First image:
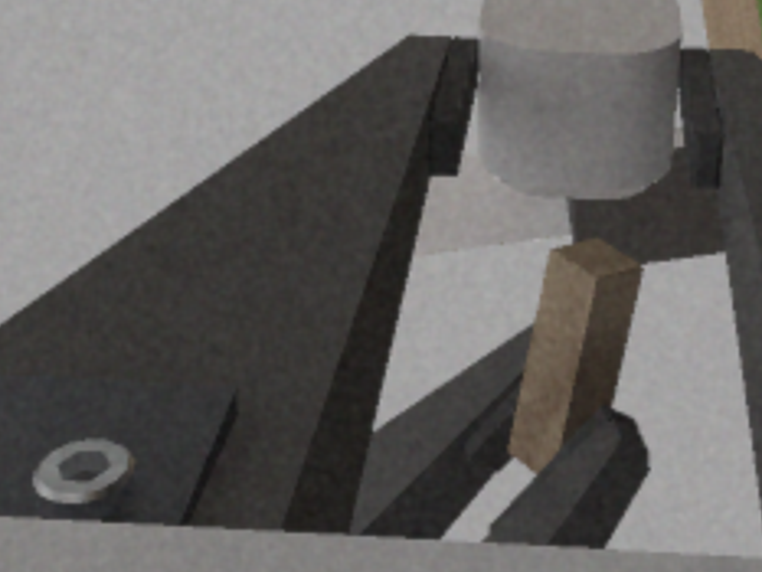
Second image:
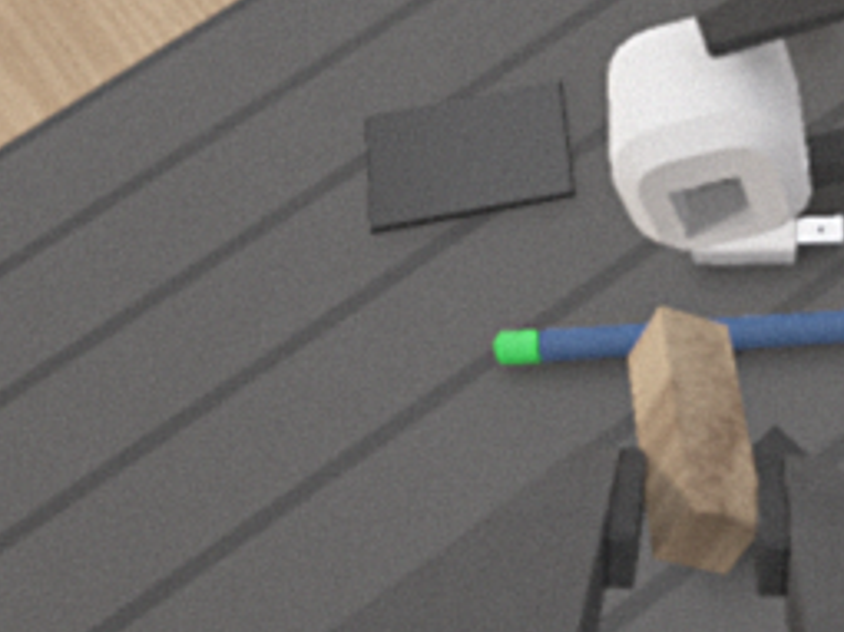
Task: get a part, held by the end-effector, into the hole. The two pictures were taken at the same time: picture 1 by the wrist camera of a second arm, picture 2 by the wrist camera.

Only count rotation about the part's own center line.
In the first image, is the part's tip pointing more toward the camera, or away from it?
Toward
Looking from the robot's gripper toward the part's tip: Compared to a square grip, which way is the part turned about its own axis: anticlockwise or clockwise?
Clockwise
